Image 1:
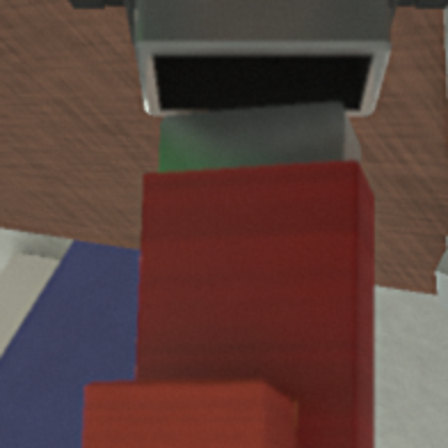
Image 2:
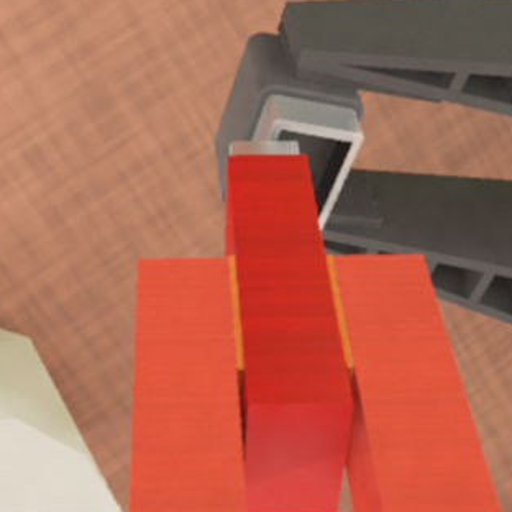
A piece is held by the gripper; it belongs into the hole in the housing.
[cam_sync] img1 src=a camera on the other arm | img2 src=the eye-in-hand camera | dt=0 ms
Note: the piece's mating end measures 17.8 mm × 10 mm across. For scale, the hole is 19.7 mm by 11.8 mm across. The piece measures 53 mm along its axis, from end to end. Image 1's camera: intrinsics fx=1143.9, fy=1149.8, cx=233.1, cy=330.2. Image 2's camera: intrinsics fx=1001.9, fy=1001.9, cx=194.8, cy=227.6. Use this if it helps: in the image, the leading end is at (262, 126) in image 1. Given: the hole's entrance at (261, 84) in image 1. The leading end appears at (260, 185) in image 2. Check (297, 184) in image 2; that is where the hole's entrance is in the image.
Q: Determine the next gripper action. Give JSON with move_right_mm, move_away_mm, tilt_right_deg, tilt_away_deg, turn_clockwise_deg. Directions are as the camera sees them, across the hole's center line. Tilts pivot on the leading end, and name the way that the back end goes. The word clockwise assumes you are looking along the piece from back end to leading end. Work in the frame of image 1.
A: {"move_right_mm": -0.1, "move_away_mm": -6.2, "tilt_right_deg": 1, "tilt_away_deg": -3, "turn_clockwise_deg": 15}
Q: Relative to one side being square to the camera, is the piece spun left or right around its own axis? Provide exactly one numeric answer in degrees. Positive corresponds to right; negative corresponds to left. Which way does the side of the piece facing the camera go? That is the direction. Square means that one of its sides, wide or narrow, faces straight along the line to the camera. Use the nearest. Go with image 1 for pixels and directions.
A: -14
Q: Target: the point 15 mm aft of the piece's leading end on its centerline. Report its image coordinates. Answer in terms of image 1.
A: (259, 276)
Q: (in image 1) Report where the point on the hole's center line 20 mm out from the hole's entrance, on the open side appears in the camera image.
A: (262, 292)
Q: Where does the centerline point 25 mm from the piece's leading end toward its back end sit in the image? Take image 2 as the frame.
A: (274, 295)
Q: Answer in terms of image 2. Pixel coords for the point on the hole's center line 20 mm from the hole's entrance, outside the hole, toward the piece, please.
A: (317, 272)
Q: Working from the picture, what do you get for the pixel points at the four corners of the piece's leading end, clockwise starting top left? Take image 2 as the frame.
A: (232, 141), (294, 140), (287, 227), (229, 228)
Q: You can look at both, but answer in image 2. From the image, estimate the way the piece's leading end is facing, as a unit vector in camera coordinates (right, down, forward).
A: [-0.02, -0.63, 0.77]
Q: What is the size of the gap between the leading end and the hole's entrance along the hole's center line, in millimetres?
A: 1
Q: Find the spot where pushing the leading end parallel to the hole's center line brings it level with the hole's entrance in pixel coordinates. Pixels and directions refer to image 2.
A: (259, 180)
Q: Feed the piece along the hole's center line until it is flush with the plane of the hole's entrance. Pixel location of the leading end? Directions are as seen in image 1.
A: (262, 112)
